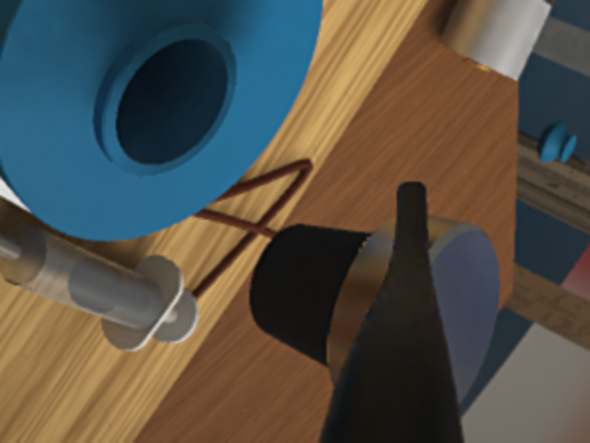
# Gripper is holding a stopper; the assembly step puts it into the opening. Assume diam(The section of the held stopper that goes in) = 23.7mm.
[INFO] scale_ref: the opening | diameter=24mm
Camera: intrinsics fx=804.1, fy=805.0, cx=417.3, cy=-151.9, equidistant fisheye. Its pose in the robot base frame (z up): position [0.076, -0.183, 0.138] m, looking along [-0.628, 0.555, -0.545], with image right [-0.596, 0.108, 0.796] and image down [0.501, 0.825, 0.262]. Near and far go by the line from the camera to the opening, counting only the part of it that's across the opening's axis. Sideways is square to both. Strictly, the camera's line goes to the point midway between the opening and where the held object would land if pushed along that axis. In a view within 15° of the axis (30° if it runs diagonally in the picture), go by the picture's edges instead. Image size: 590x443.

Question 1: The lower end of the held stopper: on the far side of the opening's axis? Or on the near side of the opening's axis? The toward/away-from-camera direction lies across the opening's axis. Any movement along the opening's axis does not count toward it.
Far side

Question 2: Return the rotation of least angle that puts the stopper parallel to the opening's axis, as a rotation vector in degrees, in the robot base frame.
[-13, 12, 0]

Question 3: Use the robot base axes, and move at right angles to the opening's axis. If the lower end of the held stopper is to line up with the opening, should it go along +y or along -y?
-y

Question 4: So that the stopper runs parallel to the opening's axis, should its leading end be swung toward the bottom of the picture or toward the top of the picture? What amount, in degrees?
Up, 15°

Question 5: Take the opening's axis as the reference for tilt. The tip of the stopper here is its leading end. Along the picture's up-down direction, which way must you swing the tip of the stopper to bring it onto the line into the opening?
Upward

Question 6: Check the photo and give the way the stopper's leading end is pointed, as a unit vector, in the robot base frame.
[0.21, 0.22, -0.95]

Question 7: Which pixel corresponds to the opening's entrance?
[174, 103]

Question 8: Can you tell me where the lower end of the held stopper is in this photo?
[290, 280]

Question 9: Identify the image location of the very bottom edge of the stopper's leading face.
[266, 333]

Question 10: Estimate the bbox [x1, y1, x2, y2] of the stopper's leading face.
[249, 223, 326, 335]

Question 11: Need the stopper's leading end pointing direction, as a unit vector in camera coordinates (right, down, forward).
[-0.86, 0.03, 0.51]

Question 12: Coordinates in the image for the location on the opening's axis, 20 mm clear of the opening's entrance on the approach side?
[256, 163]

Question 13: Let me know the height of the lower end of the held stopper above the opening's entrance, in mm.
26.4 mm

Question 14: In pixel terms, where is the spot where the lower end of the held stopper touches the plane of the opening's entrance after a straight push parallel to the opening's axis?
[186, 201]

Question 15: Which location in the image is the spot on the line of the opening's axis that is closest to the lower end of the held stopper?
[286, 183]

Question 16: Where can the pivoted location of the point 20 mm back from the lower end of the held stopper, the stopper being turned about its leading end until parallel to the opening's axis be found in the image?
[385, 345]
